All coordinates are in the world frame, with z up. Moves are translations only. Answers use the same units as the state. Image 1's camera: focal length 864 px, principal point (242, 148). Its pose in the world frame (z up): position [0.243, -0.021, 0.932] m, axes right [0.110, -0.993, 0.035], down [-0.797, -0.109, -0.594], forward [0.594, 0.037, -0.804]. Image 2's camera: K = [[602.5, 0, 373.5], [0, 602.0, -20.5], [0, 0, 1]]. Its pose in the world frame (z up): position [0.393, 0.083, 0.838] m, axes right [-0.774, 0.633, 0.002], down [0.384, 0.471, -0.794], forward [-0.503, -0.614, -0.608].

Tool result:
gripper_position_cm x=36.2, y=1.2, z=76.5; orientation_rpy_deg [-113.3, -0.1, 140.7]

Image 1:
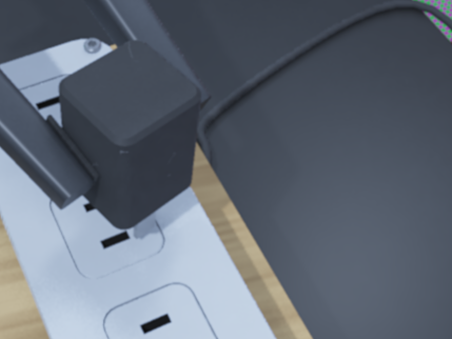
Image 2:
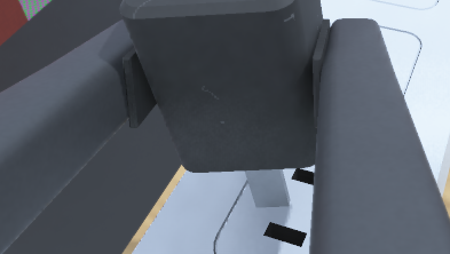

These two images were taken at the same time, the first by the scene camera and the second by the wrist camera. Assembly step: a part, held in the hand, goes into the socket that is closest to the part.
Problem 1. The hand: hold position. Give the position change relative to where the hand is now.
x=0.0, y=0.0, z=0.0

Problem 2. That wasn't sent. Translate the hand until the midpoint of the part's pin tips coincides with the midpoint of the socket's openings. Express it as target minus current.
x=-0.1, y=0.6, z=-0.3
